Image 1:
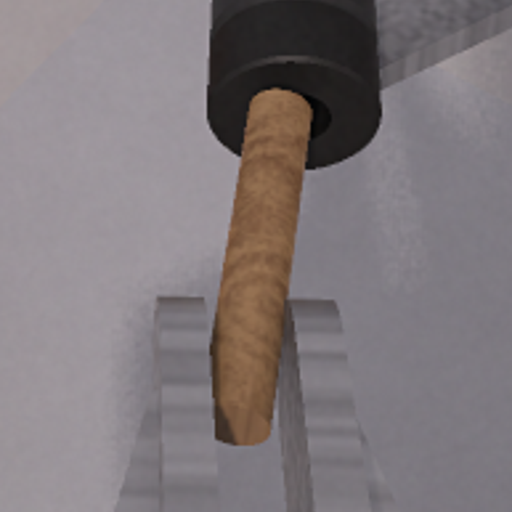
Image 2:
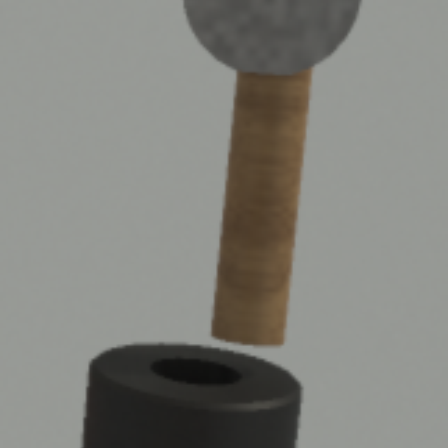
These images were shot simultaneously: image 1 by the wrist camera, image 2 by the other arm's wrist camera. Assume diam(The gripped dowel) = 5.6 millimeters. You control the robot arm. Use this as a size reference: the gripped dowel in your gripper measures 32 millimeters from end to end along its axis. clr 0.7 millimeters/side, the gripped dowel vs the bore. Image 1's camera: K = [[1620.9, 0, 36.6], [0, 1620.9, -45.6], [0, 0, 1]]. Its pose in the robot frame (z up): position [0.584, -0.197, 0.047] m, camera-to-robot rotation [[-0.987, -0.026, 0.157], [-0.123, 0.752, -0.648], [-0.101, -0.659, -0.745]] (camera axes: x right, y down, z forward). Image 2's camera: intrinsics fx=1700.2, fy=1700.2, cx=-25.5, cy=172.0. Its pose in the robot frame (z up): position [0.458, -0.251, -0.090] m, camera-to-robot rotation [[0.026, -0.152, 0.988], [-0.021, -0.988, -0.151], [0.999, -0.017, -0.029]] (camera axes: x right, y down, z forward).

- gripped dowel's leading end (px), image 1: (280, 110)
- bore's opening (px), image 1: (293, 117)
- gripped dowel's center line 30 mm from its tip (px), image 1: (238, 398)
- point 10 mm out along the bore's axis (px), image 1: (293, 203)
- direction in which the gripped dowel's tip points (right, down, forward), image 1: [0.22, -0.67, 0.71]
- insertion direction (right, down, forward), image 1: [0.11, -0.68, 0.72]
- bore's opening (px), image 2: (195, 371)
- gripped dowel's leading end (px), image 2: (247, 339)
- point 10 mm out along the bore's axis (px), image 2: (208, 242)
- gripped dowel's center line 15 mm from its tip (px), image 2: (267, 142)
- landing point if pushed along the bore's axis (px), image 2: (243, 371)
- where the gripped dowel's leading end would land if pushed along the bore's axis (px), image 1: (280, 89)
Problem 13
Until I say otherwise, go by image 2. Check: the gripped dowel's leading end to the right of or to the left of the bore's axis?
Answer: right
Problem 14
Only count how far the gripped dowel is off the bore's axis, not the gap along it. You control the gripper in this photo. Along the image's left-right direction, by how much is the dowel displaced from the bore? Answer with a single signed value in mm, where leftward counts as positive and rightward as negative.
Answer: -3.6 mm
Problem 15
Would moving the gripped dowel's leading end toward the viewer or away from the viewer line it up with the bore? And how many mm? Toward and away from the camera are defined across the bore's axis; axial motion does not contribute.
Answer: toward, 1.7 mm
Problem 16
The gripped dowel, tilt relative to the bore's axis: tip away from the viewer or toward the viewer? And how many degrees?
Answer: toward, 6°
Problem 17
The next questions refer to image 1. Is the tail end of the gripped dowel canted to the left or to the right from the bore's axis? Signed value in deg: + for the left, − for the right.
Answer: 6
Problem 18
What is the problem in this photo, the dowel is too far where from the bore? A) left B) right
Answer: A
